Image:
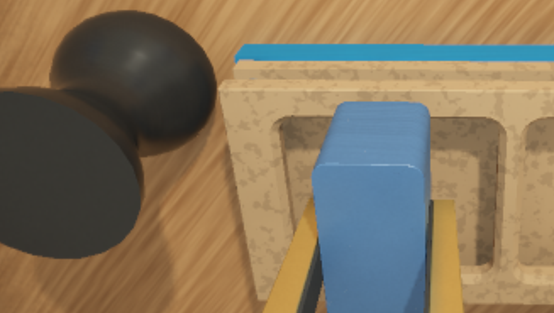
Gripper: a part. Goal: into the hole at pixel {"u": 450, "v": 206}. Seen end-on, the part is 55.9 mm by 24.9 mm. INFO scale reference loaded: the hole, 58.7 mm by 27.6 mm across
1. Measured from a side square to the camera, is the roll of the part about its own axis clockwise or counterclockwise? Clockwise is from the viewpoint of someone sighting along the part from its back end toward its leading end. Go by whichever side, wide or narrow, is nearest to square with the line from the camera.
Counterclockwise

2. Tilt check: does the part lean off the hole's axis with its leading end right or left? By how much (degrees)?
1° right

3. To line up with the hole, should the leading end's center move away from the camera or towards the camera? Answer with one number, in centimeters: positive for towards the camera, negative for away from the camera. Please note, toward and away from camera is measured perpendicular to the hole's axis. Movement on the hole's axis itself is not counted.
-1.1

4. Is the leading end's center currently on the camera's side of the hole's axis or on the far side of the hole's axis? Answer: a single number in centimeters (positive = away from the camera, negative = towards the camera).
-1.1

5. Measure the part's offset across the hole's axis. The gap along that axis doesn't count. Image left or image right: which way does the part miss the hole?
Image left

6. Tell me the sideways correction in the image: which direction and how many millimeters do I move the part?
Right, 19 mm

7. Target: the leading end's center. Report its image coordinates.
(386, 188)

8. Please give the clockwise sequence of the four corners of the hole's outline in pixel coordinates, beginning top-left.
(400, 122), (500, 122), (493, 279), (406, 278)

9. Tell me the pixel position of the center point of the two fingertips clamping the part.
(382, 214)

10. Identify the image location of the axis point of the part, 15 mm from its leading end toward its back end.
(379, 226)

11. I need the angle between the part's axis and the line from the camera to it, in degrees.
39

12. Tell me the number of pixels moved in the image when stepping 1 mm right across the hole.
3.4

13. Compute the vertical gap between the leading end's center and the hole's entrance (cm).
0.7

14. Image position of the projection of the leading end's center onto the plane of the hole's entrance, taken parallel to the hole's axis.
(388, 172)
